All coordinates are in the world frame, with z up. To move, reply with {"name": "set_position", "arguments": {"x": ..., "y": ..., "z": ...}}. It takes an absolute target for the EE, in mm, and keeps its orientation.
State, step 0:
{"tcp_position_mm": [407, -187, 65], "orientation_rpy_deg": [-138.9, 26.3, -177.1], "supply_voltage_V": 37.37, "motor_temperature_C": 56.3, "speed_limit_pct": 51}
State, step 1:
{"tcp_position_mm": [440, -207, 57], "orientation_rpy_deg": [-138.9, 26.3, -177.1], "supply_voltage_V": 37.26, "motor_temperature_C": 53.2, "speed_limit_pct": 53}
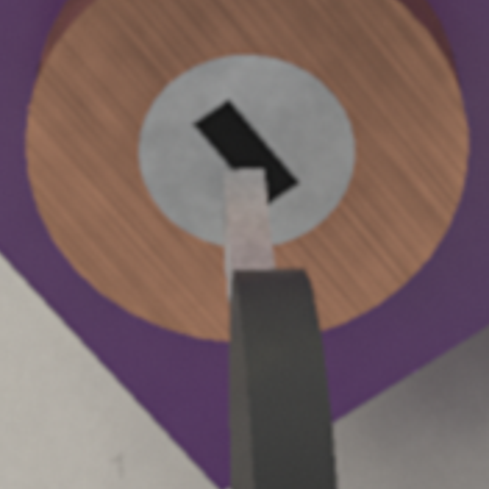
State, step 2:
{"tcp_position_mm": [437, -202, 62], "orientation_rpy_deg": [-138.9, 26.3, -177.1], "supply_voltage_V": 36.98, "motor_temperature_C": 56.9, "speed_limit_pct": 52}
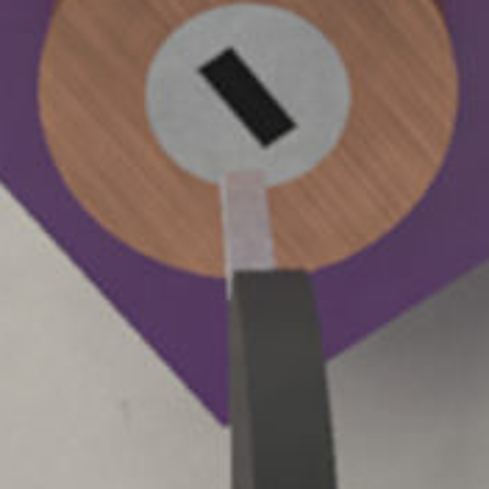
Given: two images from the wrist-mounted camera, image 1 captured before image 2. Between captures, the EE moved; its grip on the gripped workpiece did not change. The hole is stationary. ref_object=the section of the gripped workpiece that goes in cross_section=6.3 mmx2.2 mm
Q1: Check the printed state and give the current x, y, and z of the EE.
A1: [437, -202, 62]
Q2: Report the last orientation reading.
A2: [-138.9, 26.3, -177.1]
